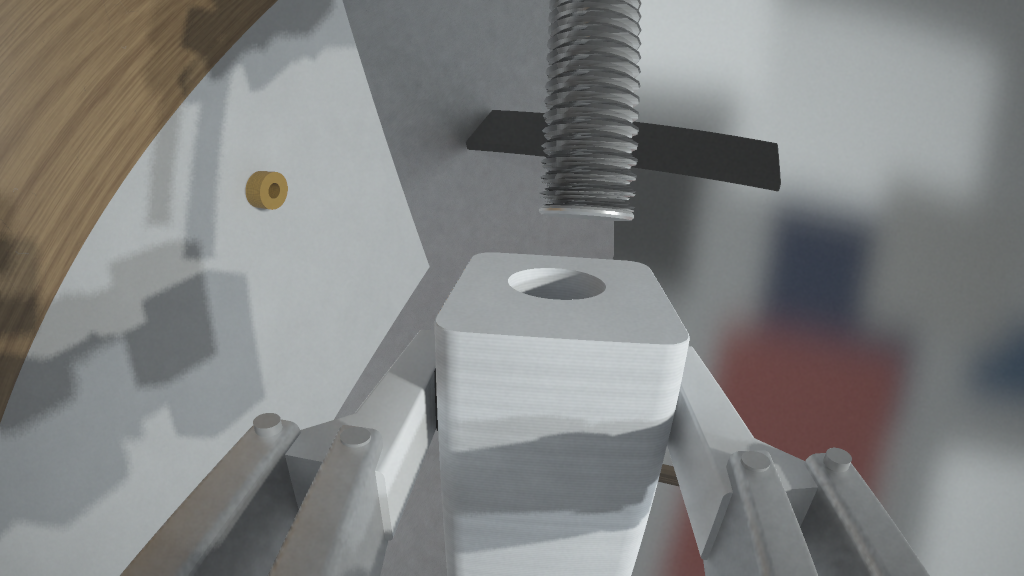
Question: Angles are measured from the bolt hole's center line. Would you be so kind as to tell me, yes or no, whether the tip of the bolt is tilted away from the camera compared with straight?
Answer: No
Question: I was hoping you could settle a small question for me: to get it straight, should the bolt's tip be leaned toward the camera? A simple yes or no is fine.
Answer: No
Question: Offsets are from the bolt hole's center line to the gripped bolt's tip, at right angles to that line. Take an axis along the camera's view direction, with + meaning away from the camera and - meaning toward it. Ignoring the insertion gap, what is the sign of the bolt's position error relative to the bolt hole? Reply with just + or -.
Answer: -
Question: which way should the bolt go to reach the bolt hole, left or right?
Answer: left
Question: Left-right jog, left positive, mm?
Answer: 5.0 mm
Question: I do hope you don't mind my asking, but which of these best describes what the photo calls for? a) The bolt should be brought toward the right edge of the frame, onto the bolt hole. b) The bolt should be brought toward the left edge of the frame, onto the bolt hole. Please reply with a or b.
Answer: b
